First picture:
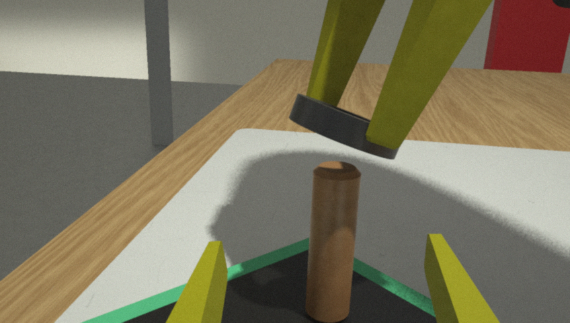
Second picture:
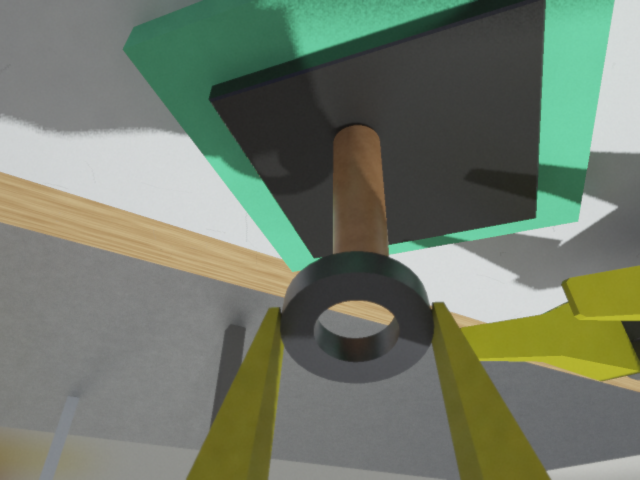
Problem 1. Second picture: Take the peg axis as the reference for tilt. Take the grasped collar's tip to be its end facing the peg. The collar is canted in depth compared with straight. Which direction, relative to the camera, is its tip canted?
Away from the camera
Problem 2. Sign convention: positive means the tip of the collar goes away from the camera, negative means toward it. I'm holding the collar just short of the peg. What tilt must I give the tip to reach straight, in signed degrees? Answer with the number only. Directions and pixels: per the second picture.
-20
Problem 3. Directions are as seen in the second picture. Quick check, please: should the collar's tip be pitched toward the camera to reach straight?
Yes
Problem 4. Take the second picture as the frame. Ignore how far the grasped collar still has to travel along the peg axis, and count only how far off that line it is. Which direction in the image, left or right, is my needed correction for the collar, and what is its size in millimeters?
Right, 2.2 mm
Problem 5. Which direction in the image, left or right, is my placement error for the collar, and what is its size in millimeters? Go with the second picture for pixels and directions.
Left, 2.2 mm
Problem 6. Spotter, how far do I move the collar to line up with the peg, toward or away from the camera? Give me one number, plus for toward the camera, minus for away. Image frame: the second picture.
-2.1 mm
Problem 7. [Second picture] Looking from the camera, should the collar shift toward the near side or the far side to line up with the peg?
Far side
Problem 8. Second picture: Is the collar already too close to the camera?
Yes
